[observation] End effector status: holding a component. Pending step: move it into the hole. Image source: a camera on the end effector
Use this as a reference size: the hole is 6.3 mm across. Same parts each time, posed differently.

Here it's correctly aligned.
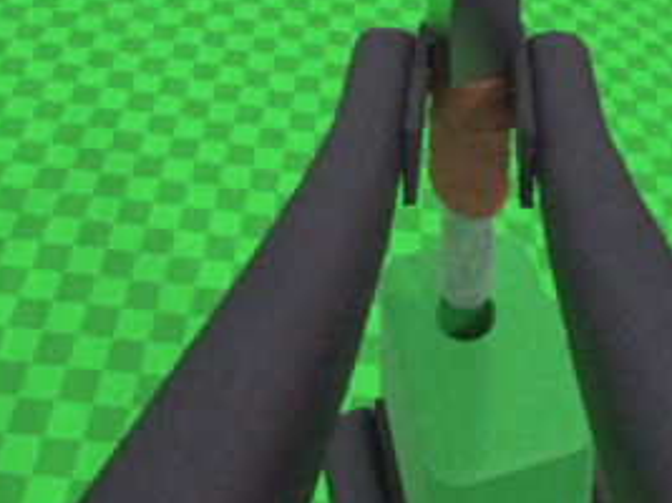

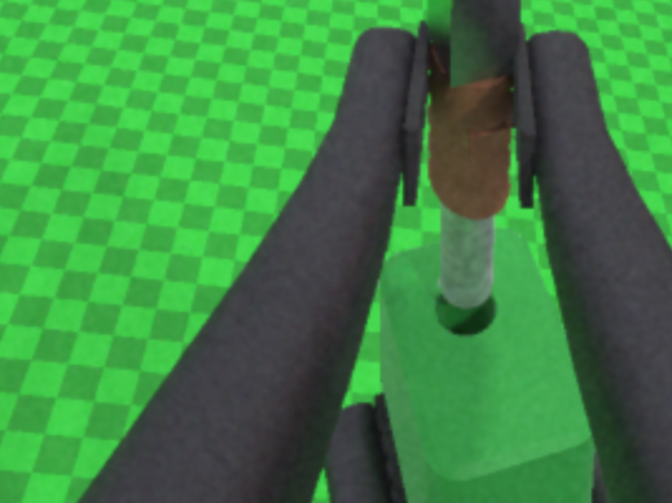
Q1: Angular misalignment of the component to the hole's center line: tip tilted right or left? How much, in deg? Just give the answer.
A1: 0°
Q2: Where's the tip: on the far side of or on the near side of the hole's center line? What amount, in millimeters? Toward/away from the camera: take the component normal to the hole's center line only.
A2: 0 mm
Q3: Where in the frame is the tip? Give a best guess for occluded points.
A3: (466, 285)
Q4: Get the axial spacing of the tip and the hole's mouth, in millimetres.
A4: 3 mm

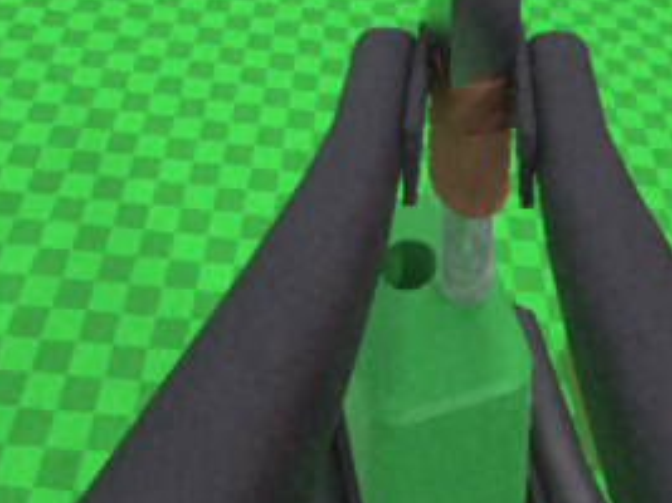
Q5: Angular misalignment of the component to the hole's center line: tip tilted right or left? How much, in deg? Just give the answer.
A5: 0°
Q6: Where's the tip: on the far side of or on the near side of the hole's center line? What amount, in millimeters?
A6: near side, 4 mm
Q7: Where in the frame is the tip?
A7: (466, 282)
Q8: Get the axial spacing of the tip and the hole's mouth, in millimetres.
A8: 2 mm

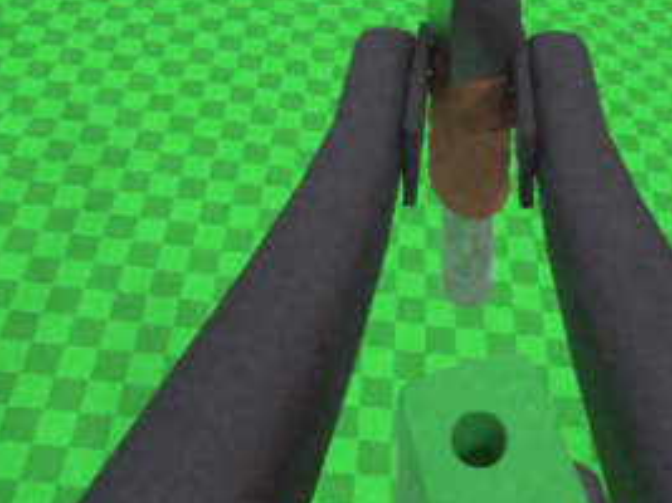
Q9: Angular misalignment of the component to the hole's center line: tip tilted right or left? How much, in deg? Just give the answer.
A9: 0°
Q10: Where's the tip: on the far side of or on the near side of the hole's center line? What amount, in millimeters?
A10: 0 mm
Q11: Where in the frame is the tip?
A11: (466, 285)
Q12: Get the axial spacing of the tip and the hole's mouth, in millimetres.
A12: 22 mm

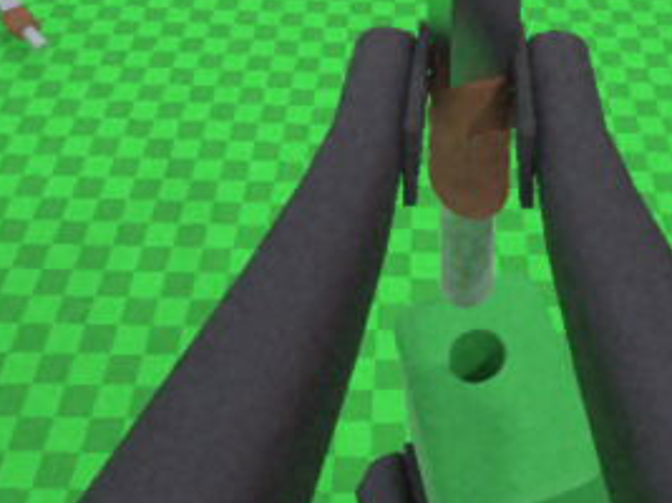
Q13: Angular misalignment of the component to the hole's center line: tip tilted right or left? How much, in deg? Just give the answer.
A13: left, 7°
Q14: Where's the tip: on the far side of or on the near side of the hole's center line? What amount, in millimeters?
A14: near side, 1 mm
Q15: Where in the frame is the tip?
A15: (466, 285)
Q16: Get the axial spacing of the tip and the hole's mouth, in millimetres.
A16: 12 mm
